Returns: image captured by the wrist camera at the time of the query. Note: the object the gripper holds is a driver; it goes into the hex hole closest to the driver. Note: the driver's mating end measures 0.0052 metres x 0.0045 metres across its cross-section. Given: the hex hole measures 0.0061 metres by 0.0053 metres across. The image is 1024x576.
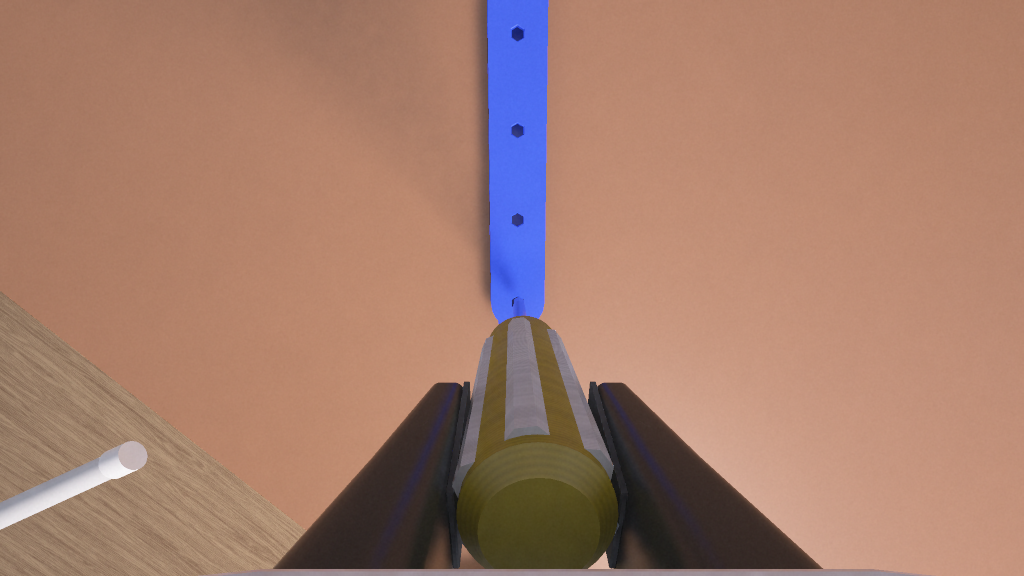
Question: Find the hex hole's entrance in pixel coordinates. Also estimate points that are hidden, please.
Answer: (517, 302)
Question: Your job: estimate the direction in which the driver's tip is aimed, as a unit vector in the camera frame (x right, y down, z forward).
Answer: [0.00, -0.20, 0.98]
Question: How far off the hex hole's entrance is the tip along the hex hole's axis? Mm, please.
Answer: Can't tell exactly when looking along the axis: probably 2 to 23 mm. A look from the side would settle it.
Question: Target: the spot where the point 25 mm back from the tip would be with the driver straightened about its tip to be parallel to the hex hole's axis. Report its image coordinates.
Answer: (524, 314)
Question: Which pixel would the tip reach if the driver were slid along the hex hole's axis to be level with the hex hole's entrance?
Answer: (517, 299)
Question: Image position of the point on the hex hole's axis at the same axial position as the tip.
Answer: (518, 305)
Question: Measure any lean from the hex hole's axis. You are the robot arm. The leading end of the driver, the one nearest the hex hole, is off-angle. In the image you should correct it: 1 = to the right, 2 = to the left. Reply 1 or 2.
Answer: 2
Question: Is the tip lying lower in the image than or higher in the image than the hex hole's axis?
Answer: Higher
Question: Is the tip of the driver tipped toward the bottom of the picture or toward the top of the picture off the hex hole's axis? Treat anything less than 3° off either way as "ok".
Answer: ok
